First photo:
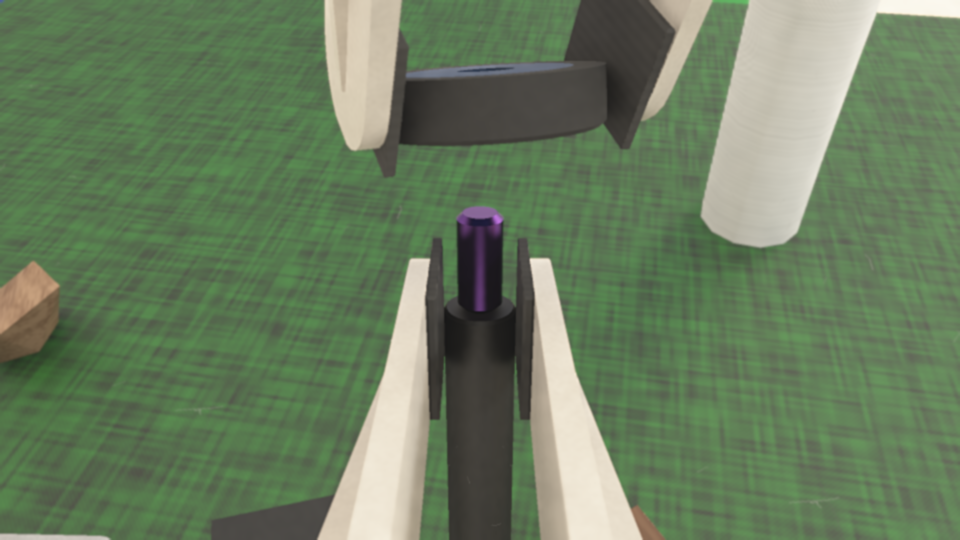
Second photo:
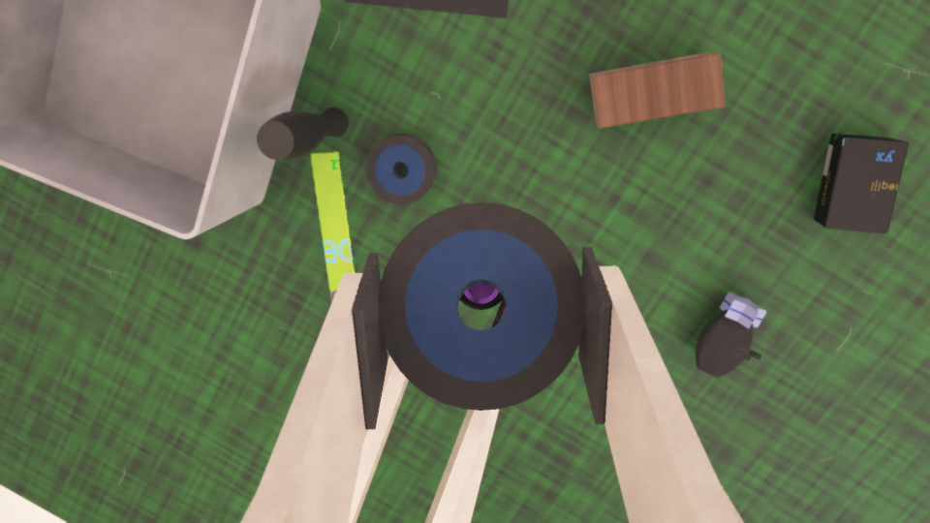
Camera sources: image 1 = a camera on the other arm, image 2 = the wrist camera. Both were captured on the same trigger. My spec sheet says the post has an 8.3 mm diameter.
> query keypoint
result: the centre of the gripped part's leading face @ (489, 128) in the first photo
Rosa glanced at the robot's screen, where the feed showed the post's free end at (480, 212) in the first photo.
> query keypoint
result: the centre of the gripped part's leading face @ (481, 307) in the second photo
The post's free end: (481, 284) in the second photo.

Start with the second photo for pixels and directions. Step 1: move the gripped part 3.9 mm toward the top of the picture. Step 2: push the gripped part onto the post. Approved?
No. Swing the gripped part's back end 7° toward the bottom of the picture, pivoting on its leading end. Then make that move, and guide it straight on.
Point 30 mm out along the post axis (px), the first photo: (480, 34)
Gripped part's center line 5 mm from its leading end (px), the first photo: (487, 97)
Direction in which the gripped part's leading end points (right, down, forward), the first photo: [0.06, 0.95, 0.30]
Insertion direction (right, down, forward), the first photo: [0.00, 0.91, 0.41]
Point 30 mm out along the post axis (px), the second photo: (481, 290)
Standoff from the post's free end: 15.8 mm
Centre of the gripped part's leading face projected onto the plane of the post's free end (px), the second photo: (481, 303)
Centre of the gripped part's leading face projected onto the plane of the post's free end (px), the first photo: (488, 219)
